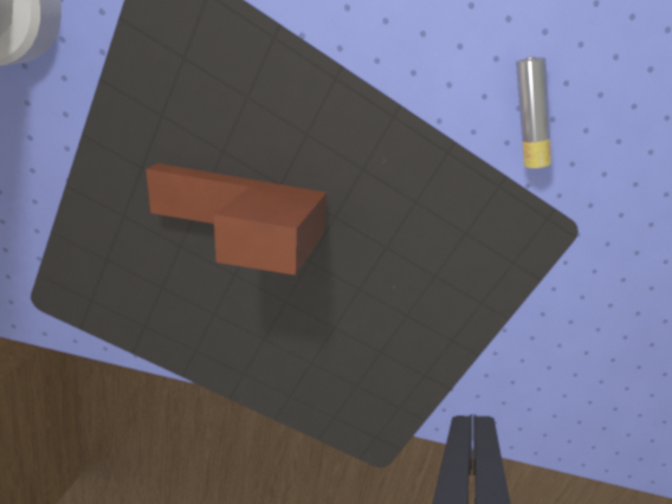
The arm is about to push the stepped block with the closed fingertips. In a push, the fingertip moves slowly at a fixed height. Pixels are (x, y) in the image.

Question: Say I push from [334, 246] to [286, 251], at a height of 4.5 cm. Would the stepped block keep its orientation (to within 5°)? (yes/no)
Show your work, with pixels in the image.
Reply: In the image, it goes mostly left.
The center of mass is at [258, 218]. Projected to the push's height, it's at [247, 228].
The push's line passes below the center of mass.
Pushing left, below the center of mass, turns it clockwise.
Answer: no
